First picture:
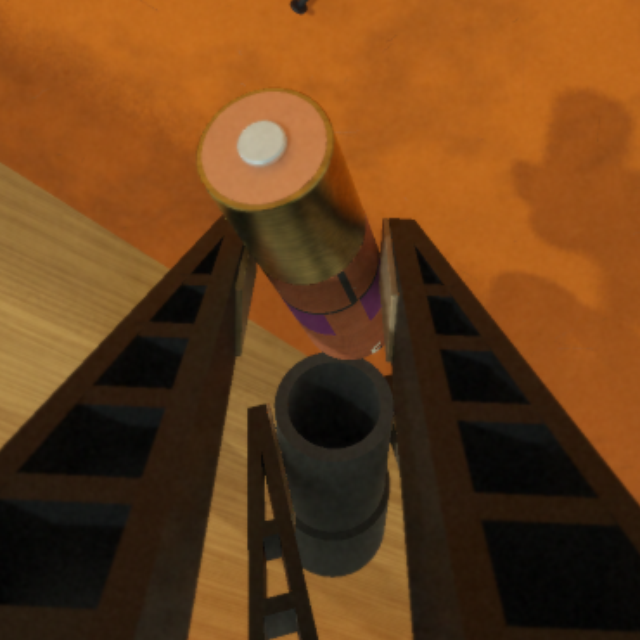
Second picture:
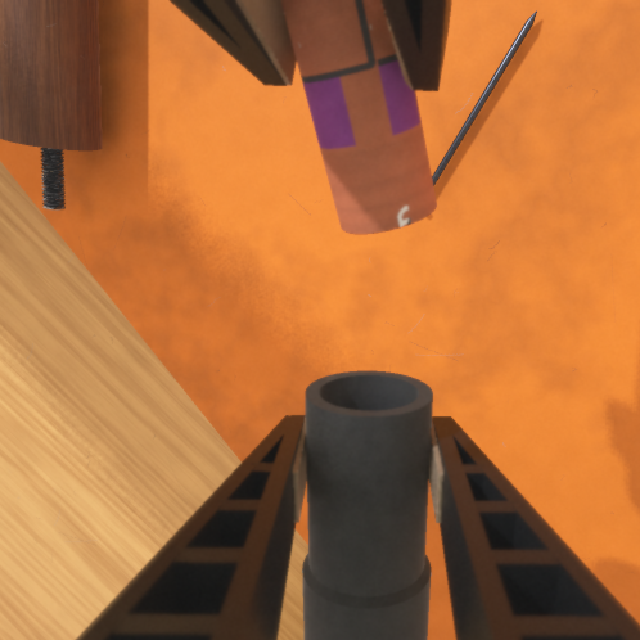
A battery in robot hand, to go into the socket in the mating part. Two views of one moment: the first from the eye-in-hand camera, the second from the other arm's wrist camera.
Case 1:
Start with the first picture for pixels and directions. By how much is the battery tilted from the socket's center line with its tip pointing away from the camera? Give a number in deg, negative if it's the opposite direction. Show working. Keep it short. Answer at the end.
Tip at [351, 313]
50 mm back along its center line: [290, 197]
If it were straight, that would be at [358, 131]
The difference has a component of 58.1 px nearer to the camera
At about 5.14 px/mm, that's 58.1 / 5.14 = 11.3 mm
Its back end leans asin(11.3 / 50) = 13° that way, so its tip points further from the camera
Answer: 13
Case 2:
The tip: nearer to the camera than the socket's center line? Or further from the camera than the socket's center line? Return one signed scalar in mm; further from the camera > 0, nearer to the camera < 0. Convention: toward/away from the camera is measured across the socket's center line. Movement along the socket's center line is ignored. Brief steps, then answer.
The first picture: tip at [351, 313], socket at [334, 404]
The second picture: tip at [389, 217], socket at [369, 391]
Let g be the gap along the axis, d the offset away from the first picture's camera, and s the offset to the right in the first picture
s ≈ 3.0 mm
In the first picture it looks 16.7 mm out along the axis: 0.45 g + 0.89 d - 0.01 s = 16.7
In the second picture it looks 32.5 mm out along the axis: 0.93 g + 0.34 d - 0.1 s = 32.5
Solving: g = 34.8 mm, d = 1.2 mm
Answer: 1.2
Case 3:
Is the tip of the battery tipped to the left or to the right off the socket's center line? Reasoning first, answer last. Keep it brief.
Tip at [351, 313]
50 mm back along its center line: [290, 197]
If it were straight, that would be at [358, 131]
The difference has a component of 65.1 px to the left
At about 6.88 px/mm, that's 65.1 / 6.88 = 9.5 mm
Its back end leans asin(9.5 / 50) = 11° that way, so its tip points to the right
Answer: Right
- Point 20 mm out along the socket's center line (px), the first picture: [334, 357]
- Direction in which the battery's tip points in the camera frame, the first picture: [0.19, 0.48, 0.86]
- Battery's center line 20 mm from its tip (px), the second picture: [363, 104]
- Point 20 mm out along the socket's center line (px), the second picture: [370, 295]
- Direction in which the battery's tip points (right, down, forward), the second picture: [0.23, 0.84, 0.49]
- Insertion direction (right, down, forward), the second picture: [-0.02, 0.94, 0.35]
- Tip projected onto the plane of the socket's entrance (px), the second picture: [385, 391]
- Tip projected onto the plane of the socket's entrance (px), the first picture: [348, 398]
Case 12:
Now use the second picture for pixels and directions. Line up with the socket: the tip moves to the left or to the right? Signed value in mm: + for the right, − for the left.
-3.3
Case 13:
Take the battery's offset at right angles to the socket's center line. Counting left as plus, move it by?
3.3 mm
